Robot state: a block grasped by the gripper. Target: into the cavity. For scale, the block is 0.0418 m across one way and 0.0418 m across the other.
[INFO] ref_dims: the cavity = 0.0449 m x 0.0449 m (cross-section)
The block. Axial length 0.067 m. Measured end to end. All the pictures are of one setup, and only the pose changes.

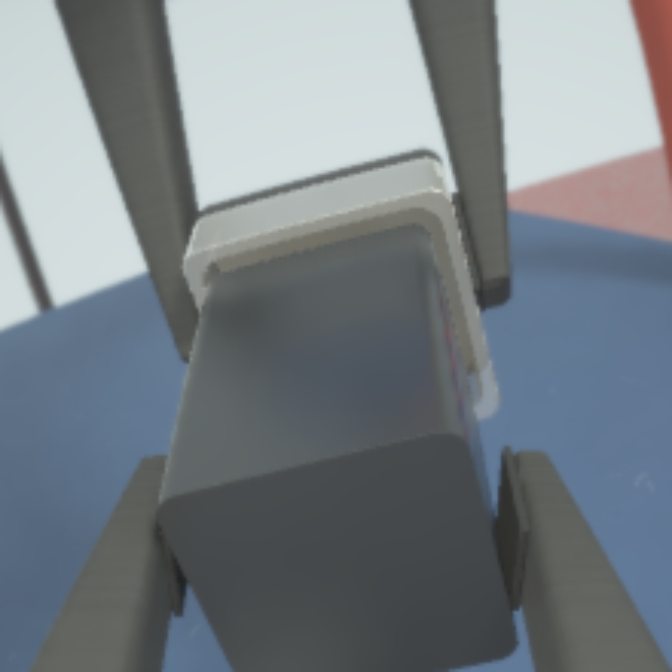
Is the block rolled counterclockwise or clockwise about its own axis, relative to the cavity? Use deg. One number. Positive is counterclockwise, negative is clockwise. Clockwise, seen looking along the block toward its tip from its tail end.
0

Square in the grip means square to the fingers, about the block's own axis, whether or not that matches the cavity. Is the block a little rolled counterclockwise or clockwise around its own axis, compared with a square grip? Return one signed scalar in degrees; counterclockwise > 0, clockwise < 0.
+15

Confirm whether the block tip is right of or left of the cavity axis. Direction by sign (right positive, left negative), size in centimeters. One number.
-0.07

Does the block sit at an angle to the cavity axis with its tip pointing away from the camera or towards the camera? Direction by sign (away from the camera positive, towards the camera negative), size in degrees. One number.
0

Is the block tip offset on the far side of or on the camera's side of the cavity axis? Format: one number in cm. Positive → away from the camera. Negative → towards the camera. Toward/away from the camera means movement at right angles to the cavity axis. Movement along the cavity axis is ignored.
+0.09
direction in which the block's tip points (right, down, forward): [-0.06, -0.64, 0.76]

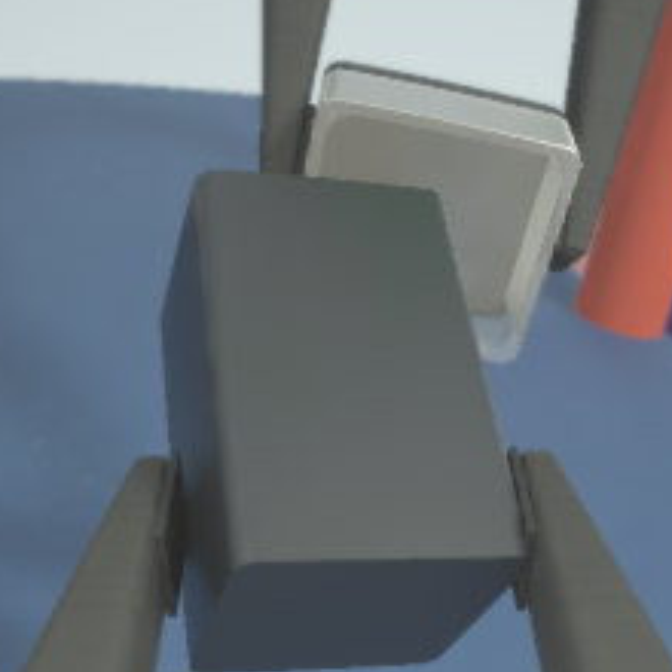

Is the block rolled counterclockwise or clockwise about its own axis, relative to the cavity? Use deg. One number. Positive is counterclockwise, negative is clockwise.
-5

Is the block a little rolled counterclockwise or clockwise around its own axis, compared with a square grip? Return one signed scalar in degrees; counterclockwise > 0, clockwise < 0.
-17

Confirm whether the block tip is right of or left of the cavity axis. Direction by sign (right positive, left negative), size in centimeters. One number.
-2.33

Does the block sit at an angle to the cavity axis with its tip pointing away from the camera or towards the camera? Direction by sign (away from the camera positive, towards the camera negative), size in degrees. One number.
-22

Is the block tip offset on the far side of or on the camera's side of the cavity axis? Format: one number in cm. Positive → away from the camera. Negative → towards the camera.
-0.47
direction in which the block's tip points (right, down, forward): [-0.17, -0.90, 0.39]

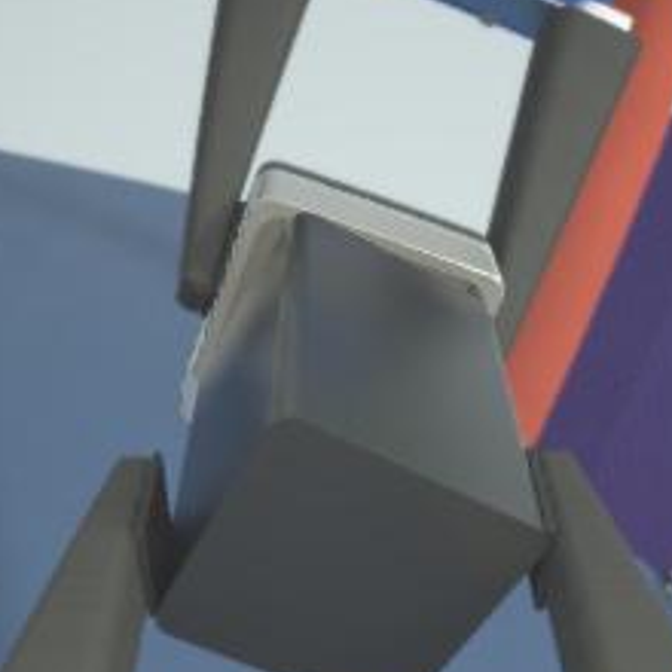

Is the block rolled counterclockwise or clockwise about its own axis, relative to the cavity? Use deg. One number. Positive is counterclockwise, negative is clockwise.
-9

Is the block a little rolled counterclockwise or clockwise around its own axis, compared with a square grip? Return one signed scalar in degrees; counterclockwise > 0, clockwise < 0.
-30

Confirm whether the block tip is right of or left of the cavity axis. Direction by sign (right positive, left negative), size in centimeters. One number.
+0.11

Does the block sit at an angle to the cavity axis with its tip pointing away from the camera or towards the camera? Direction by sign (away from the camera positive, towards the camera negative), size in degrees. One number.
-2

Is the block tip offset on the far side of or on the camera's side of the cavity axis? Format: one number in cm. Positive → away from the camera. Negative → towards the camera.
-0.28
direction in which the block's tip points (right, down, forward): [-0.06, -0.64, 0.76]

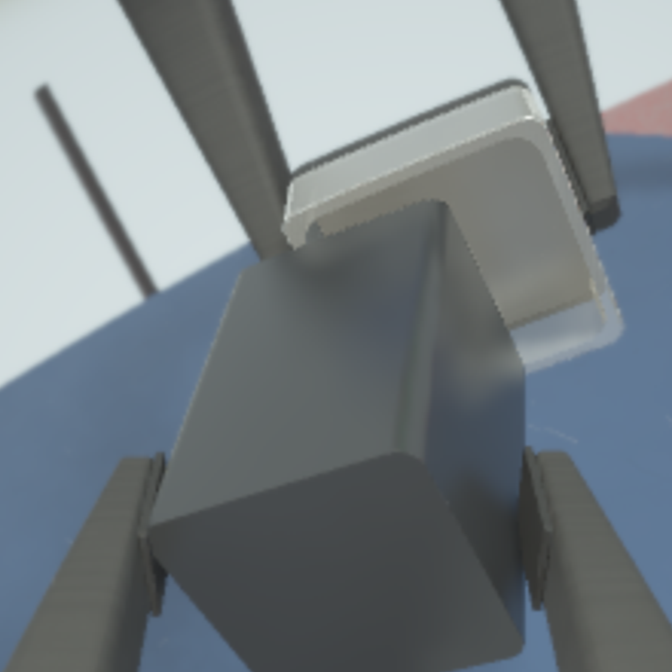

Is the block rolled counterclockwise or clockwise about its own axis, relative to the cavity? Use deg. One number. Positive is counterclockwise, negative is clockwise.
0

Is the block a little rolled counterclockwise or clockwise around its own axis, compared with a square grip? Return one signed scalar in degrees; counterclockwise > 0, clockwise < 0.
+26

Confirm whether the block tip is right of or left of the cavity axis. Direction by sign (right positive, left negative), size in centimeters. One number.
-1.49

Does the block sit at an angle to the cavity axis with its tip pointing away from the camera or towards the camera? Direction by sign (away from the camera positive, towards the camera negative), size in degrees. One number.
-3

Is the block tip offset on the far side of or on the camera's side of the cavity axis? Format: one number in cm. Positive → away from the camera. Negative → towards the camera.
+0.62
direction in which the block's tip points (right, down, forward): [0.07, -0.72, 0.69]

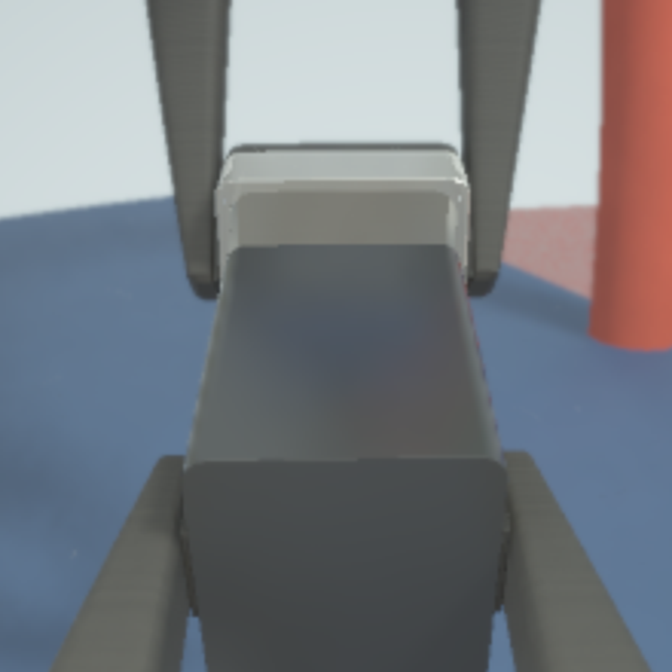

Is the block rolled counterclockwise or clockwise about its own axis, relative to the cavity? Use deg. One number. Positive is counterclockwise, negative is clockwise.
0

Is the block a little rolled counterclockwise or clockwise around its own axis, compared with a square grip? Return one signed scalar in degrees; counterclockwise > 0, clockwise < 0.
0

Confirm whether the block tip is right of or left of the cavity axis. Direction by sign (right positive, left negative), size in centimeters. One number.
0.00

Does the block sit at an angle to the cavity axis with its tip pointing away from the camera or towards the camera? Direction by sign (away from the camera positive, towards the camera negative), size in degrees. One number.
0

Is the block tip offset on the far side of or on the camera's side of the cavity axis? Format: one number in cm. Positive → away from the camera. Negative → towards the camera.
0.00
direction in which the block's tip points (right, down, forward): [-0.06, -0.64, 0.76]

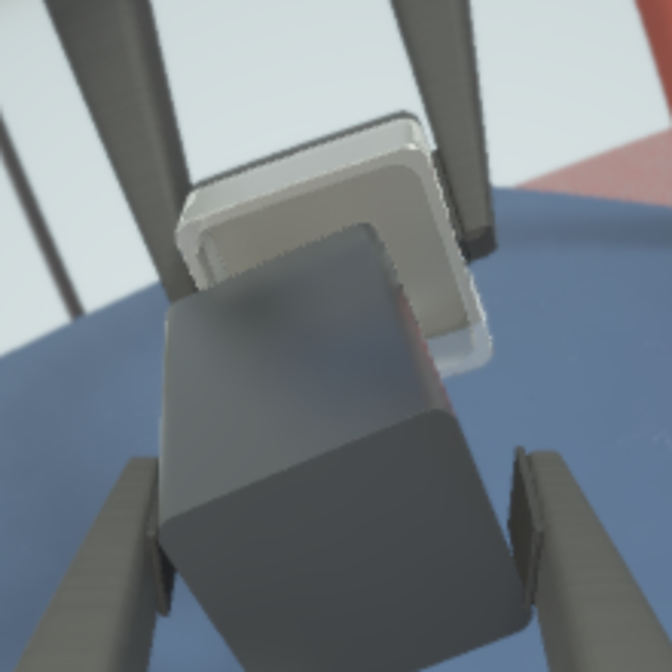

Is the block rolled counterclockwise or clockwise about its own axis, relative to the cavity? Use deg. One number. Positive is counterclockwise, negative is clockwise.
+2

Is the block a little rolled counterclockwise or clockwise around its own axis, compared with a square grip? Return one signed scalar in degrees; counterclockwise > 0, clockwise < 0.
+22

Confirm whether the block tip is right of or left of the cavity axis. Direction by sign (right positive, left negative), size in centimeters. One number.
-0.52

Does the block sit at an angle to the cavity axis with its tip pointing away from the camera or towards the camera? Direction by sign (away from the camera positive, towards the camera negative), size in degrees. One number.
+2

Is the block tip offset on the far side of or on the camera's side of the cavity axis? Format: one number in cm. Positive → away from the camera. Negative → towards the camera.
+0.64
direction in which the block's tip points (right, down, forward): [-0.18, -0.61, 0.77]

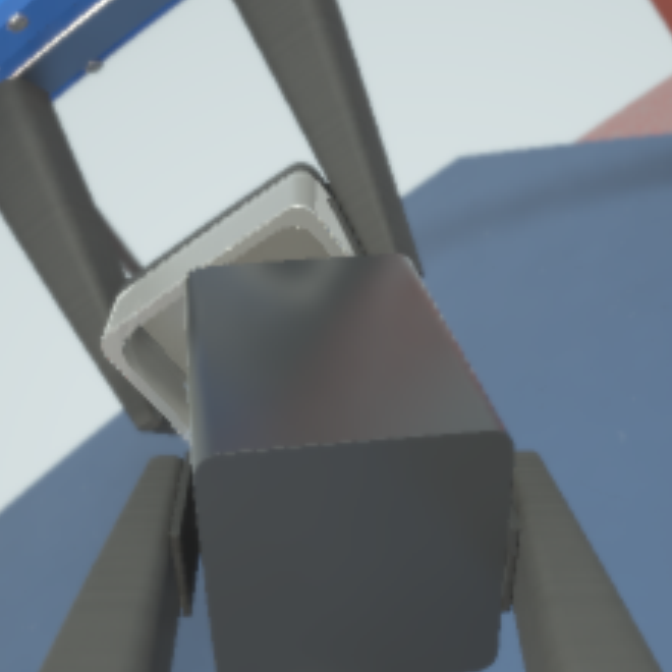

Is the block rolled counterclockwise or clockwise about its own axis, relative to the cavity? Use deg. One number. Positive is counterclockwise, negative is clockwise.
-35

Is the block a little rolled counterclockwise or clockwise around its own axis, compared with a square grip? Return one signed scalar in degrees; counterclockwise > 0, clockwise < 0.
0

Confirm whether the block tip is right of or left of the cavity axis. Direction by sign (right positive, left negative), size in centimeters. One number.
+0.54

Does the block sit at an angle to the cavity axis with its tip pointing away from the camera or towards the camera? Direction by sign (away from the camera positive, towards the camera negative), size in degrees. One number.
+5

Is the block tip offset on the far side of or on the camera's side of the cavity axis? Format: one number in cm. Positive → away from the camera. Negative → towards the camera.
-0.36
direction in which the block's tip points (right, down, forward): [-0.20, -0.58, 0.79]

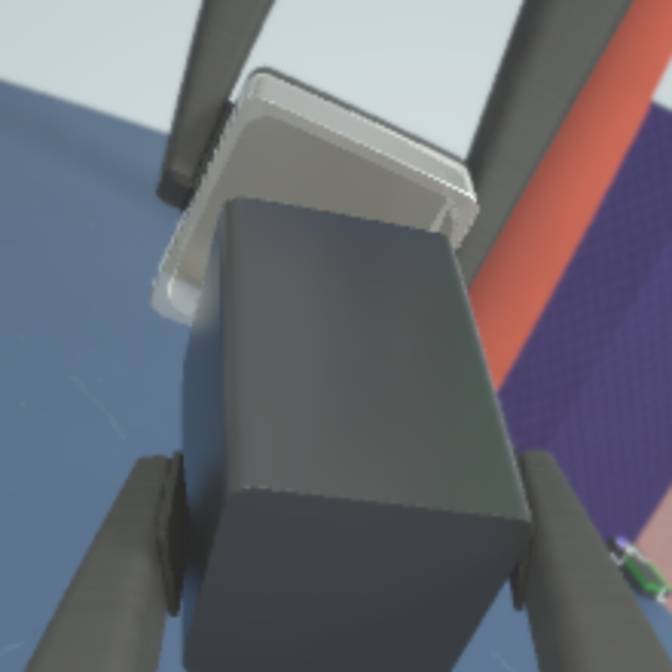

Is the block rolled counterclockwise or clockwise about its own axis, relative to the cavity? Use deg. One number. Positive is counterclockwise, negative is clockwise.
+11

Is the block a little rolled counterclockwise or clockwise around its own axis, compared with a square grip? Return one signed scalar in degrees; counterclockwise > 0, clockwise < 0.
-16

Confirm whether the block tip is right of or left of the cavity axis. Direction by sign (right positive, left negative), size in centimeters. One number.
+0.12

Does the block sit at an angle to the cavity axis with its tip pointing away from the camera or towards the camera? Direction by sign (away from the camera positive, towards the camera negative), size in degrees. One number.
-10

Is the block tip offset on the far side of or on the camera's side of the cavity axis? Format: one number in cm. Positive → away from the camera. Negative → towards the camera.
+0.31
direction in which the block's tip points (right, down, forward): [-0.14, -0.77, 0.62]
